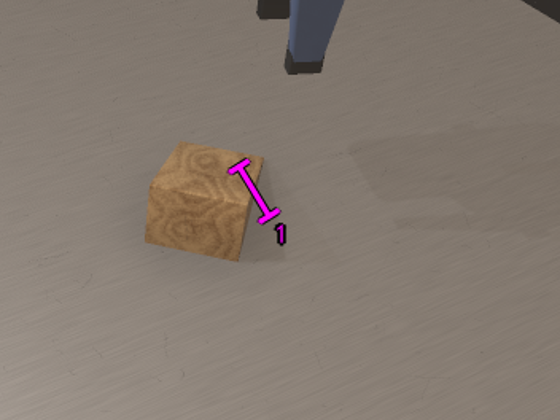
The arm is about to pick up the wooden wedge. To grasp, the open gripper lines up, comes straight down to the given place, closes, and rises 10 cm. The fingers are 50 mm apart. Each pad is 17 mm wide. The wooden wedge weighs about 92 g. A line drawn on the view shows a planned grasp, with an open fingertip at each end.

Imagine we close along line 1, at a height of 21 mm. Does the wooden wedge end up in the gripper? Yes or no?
No
